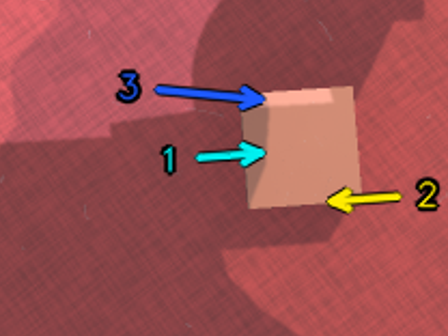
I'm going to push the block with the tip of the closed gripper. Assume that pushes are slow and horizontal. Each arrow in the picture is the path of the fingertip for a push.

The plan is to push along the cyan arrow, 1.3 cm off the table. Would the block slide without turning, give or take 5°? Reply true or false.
true
